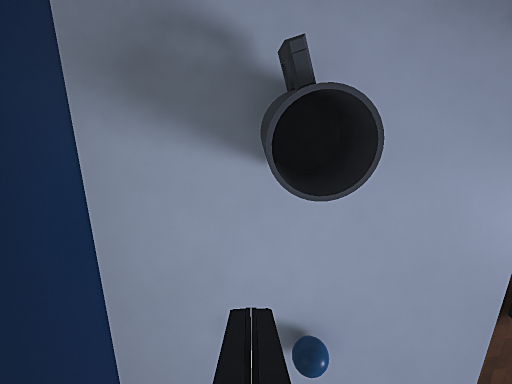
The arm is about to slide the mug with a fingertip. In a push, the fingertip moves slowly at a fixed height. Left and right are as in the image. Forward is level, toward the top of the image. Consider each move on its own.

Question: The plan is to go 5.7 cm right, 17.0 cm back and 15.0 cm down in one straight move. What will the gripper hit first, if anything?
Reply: The ball

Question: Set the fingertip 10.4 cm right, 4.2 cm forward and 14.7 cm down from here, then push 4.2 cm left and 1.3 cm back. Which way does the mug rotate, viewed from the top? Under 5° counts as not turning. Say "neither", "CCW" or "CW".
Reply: CW

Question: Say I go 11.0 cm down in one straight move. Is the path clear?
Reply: Yes

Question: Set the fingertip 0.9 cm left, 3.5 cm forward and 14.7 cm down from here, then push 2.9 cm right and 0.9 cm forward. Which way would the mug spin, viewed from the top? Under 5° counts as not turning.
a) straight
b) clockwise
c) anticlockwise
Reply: a

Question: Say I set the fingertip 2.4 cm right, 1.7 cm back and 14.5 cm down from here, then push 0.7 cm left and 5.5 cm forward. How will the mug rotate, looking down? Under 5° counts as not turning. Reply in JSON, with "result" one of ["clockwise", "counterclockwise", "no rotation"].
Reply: {"result": "clockwise"}

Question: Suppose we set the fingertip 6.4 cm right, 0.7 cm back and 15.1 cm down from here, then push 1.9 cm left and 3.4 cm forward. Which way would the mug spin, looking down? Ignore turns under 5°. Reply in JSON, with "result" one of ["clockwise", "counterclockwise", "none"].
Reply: {"result": "clockwise"}

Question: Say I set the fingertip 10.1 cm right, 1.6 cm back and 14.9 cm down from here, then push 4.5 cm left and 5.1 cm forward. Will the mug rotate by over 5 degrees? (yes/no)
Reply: no

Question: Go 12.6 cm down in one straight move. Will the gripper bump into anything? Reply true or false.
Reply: false
